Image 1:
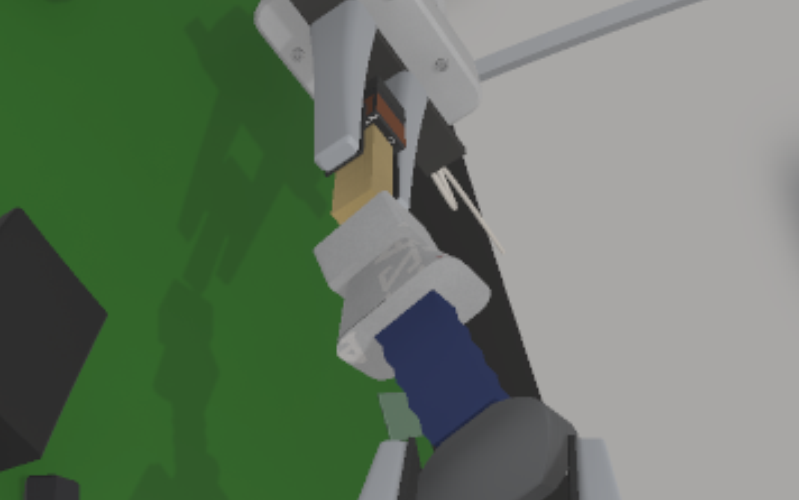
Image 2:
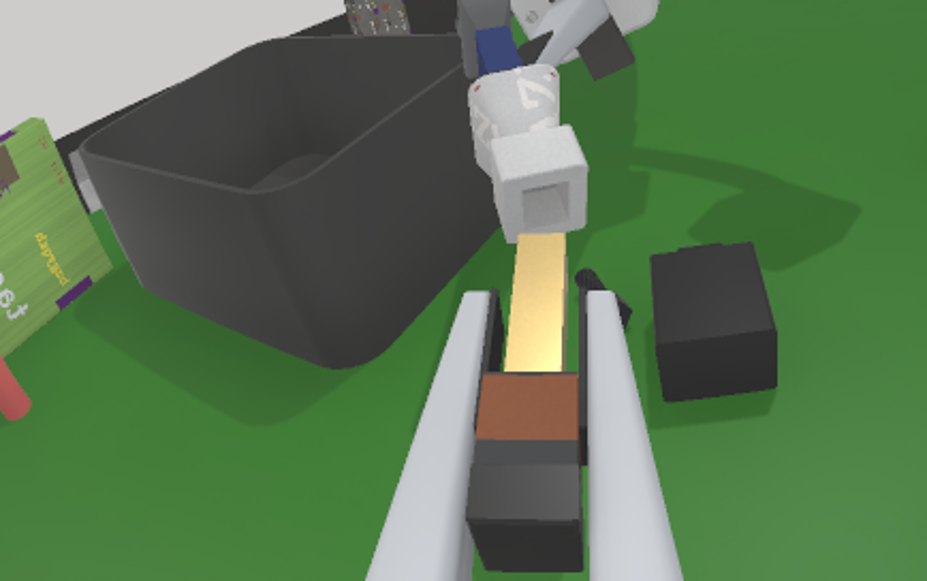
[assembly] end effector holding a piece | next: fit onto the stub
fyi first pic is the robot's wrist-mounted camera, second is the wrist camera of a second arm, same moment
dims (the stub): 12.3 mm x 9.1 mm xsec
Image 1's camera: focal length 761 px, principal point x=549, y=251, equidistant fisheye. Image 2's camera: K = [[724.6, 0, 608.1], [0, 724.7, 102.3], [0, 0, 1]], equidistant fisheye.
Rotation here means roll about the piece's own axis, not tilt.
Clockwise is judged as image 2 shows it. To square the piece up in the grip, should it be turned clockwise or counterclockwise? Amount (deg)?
25 deg counterclockwise

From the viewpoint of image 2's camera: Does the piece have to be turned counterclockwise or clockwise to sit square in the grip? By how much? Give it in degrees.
25 deg counterclockwise

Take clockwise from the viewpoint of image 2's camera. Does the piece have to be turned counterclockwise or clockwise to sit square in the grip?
counterclockwise
